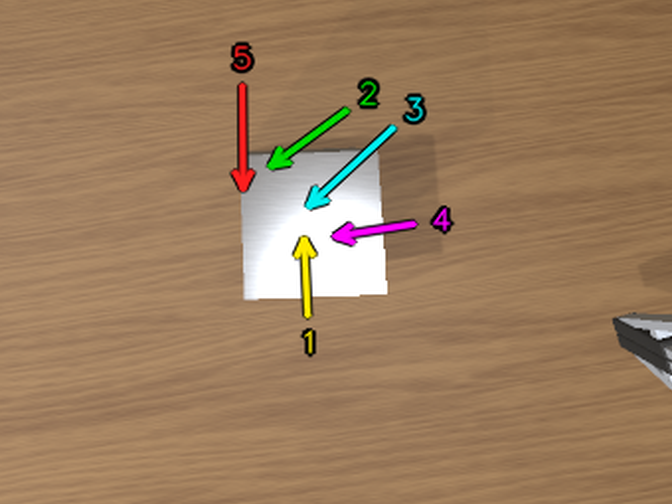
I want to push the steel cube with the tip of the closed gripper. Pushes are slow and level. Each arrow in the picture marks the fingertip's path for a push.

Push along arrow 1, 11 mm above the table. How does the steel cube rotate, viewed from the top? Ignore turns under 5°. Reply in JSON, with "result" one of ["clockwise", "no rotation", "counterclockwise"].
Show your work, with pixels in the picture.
The push goes from (307, 315) to (304, 239).
In the picture, it goes mostly up.
The center of mass is at (305, 214). Projected to the push's height, it's at (302, 209).
The push's line passes through the center of mass.
Pushing up, through the center of mass, slides it with almost no turn.
Answer: {"result": "no rotation"}
